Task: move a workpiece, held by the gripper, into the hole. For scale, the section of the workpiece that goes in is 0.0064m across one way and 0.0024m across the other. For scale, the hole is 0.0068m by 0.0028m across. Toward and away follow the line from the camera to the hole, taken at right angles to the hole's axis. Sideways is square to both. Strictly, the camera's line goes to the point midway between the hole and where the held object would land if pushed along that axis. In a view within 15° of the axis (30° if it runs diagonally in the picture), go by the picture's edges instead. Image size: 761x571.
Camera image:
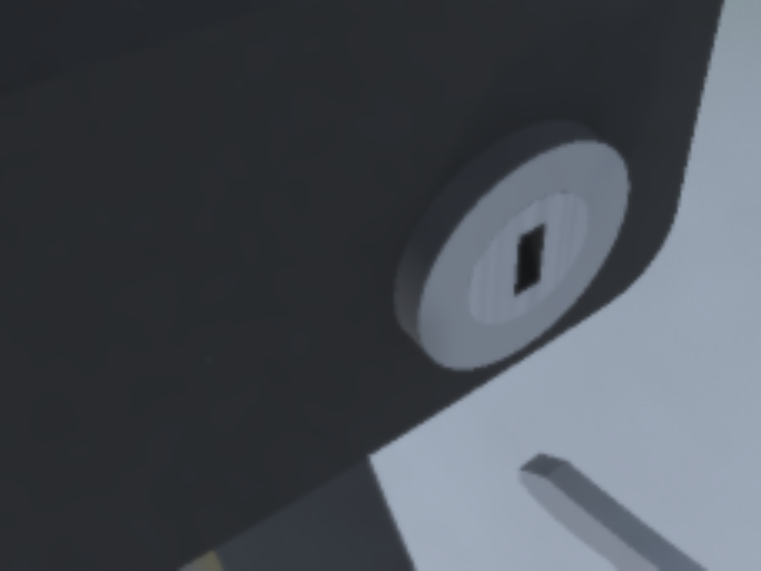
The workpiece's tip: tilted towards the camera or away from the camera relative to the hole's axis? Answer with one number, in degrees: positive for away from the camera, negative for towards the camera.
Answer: 2

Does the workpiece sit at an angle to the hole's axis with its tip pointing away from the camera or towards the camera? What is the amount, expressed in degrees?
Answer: 2° away

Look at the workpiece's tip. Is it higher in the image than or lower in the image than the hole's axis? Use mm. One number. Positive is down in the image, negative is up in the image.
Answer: 12.4

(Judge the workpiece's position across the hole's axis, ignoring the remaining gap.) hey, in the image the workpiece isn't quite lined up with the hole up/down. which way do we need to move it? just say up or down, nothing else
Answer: up
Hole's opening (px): (529, 259)
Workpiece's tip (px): (529, 467)
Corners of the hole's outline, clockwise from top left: (518, 236), (546, 220), (539, 281), (513, 297)
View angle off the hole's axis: 62°
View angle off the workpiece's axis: 66°
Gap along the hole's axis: 6.3 mm
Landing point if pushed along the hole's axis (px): (475, 417)
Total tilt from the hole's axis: 3°
